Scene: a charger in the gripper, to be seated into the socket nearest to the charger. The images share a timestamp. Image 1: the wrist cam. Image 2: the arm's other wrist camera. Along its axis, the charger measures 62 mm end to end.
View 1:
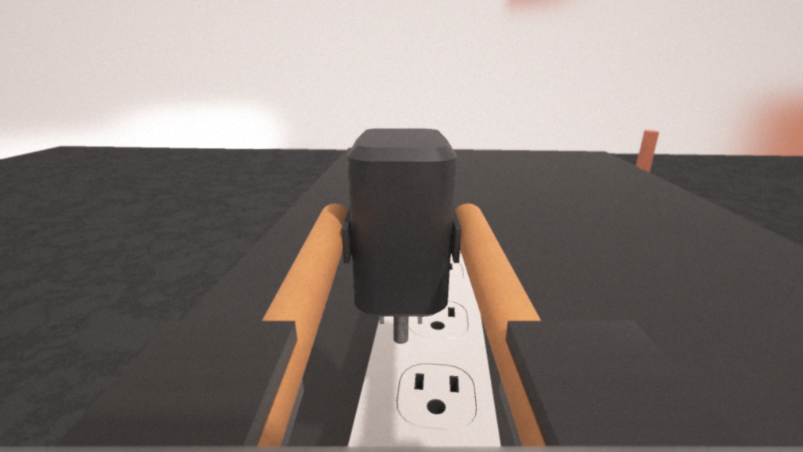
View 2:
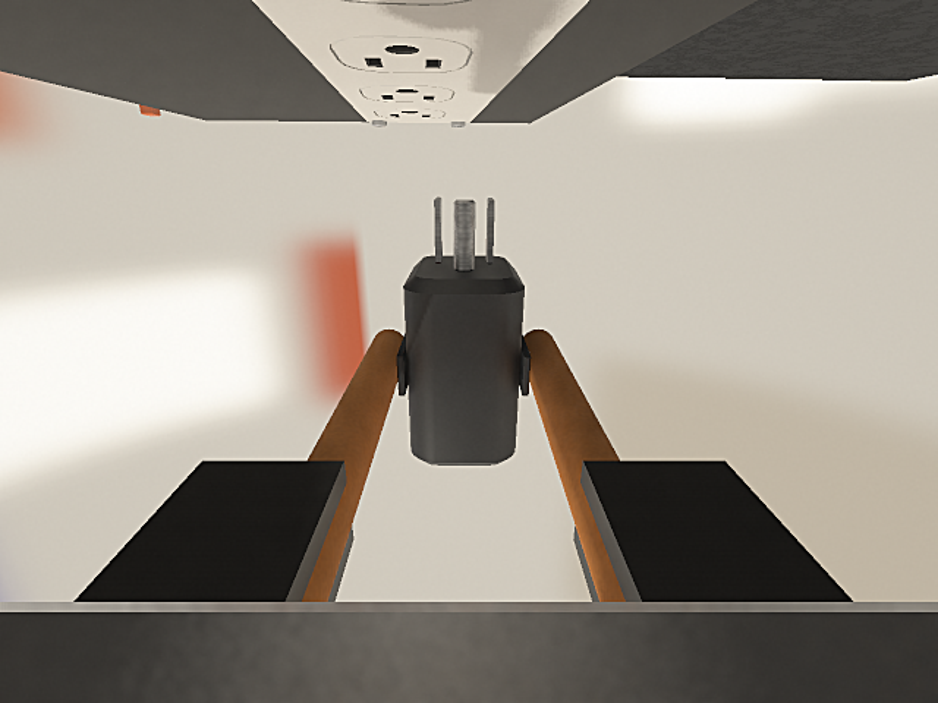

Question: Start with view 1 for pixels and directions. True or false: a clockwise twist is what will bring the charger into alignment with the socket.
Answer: True

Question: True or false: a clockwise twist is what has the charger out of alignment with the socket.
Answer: False

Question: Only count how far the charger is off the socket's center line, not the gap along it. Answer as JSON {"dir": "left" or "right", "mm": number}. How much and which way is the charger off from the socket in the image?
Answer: {"dir": "left", "mm": 12.6}
